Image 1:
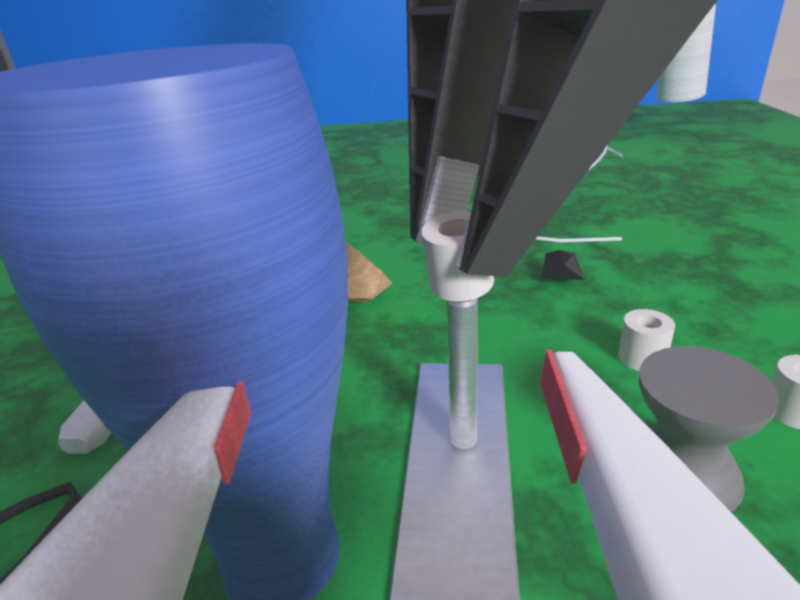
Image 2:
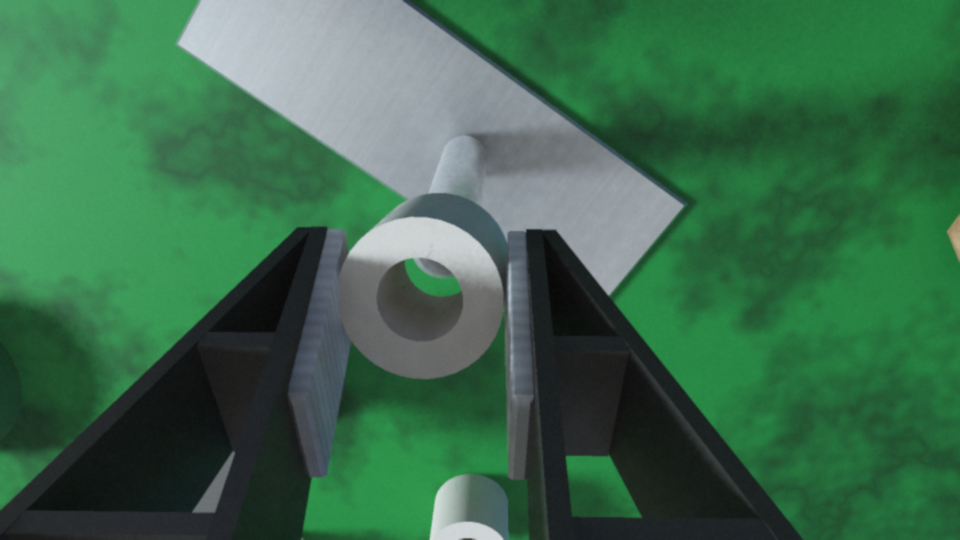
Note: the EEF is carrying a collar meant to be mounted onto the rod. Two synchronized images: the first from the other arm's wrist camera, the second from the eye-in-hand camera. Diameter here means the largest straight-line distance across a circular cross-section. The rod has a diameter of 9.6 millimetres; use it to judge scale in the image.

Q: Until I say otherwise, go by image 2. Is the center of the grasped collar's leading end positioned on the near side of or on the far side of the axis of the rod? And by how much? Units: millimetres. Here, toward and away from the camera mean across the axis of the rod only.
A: 0.1 mm to the near side
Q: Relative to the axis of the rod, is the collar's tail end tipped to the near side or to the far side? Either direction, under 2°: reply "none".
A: near side
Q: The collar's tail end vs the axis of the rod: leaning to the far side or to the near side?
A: near side
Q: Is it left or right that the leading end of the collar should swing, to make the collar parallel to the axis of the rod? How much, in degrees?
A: 4° left
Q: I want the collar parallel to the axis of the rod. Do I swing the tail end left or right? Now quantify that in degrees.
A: 4° right
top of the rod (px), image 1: (461, 296)
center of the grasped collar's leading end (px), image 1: (461, 282)
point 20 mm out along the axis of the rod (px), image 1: (461, 237)
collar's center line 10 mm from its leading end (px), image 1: (458, 254)
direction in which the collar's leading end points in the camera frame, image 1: [0.15, 0.80, 0.58]
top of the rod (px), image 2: (443, 250)
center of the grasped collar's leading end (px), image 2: (440, 261)
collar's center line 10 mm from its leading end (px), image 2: (430, 279)
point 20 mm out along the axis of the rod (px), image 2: (430, 305)
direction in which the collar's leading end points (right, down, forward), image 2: [0.08, -0.24, 0.97]
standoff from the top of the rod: 4.9 mm
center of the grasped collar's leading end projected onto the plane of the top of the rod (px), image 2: (443, 250)
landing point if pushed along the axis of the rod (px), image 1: (461, 296)
